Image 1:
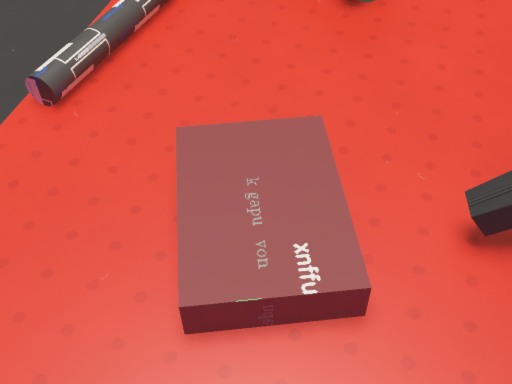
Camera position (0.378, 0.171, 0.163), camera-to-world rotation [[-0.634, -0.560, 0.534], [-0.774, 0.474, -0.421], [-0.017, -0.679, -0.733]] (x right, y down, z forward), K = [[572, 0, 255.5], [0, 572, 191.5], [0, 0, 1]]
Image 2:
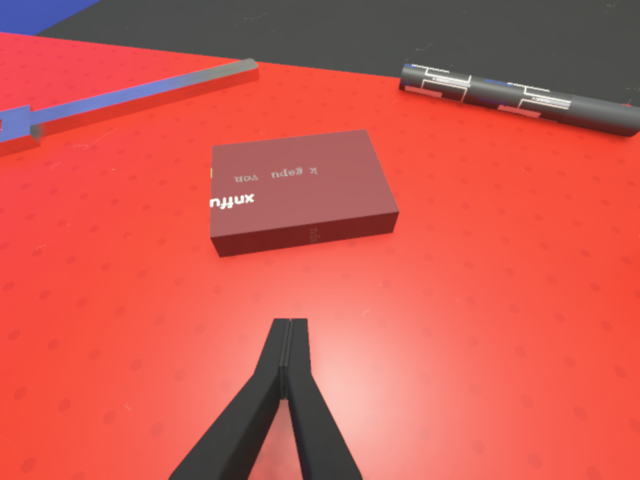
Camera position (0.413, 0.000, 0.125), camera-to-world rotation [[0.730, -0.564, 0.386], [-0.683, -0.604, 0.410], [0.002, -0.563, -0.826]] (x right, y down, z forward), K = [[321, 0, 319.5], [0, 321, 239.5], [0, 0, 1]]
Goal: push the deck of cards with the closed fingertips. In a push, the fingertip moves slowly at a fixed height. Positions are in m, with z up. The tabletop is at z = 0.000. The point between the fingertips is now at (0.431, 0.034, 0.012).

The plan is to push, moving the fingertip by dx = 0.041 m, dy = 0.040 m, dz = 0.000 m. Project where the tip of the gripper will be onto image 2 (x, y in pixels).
(302, 208)

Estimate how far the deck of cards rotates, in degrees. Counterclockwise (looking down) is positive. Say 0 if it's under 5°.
0

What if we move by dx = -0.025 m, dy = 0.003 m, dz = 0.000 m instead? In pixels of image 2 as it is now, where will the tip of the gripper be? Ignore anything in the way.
(227, 375)

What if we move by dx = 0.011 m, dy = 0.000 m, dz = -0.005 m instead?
(314, 318)

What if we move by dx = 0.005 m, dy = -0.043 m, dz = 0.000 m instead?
(393, 421)

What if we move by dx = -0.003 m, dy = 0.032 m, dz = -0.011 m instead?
(239, 291)
